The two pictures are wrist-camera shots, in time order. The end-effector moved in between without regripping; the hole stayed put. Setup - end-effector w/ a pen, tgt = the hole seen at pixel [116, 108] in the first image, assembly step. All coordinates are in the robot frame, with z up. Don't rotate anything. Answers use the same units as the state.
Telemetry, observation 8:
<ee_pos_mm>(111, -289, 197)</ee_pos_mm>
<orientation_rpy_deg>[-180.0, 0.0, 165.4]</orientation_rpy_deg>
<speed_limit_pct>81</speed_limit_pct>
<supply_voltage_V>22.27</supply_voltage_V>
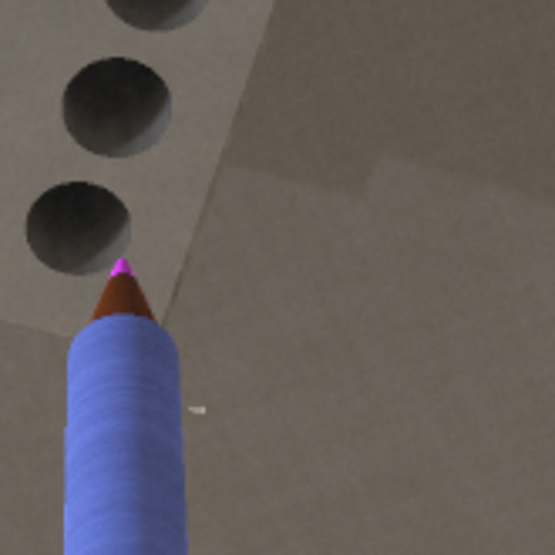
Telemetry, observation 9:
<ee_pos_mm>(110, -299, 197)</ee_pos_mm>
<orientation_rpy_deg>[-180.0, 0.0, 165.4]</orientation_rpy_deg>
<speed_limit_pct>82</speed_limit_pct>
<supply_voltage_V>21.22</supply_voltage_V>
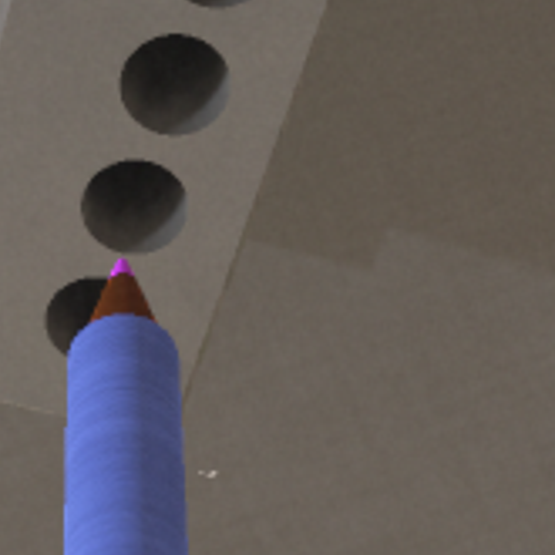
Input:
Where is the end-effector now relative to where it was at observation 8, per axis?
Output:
(-1, -10, 0)
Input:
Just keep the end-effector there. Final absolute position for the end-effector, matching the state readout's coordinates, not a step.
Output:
(110, -299, 197)
